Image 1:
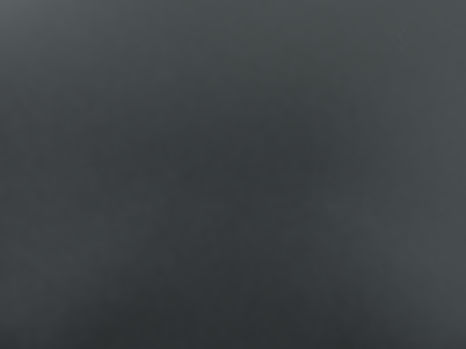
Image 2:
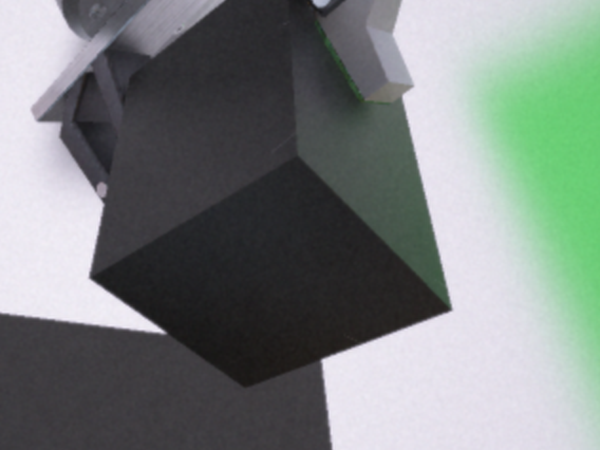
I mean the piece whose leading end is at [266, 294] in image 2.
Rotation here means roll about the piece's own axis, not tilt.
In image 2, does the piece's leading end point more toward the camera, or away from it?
toward

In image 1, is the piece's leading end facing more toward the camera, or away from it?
away

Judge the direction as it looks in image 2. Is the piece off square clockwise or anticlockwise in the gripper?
clockwise
